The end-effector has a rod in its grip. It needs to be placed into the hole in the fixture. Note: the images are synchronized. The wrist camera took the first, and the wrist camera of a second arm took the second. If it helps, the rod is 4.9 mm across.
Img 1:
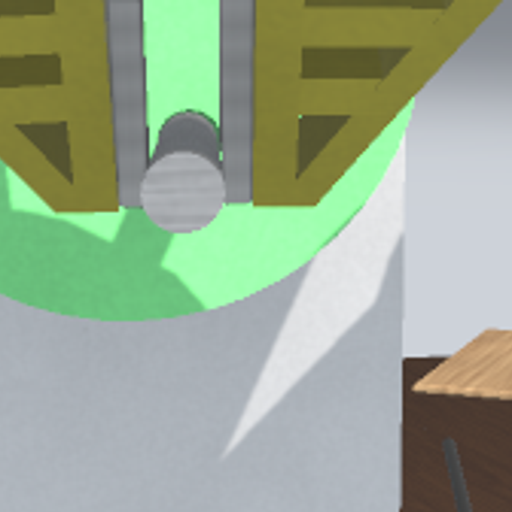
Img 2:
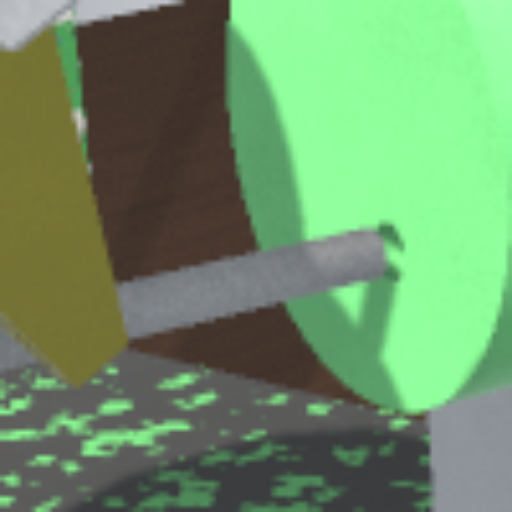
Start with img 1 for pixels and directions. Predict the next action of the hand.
It's lined up and straight, so guide it straight in.
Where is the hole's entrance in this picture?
[189, 140]
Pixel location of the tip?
[187, 139]
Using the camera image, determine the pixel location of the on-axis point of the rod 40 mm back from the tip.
[184, 180]
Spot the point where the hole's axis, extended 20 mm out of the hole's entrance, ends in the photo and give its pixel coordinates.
[188, 156]
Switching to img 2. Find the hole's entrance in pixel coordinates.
[389, 251]
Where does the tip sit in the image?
[373, 252]
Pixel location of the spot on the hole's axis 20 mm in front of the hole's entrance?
[194, 296]
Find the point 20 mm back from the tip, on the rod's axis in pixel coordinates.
[176, 299]
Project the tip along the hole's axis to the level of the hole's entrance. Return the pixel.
[388, 249]
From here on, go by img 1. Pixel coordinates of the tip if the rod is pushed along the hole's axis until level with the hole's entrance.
[188, 138]
